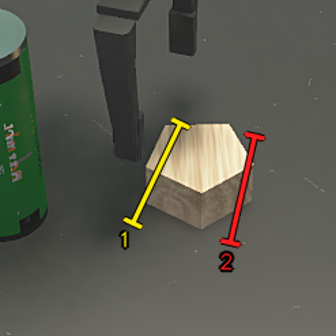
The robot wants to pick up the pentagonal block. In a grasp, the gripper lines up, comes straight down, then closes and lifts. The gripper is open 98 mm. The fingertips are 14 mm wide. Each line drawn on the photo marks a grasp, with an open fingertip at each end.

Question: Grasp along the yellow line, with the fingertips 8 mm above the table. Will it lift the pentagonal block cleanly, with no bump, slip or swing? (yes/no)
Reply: yes
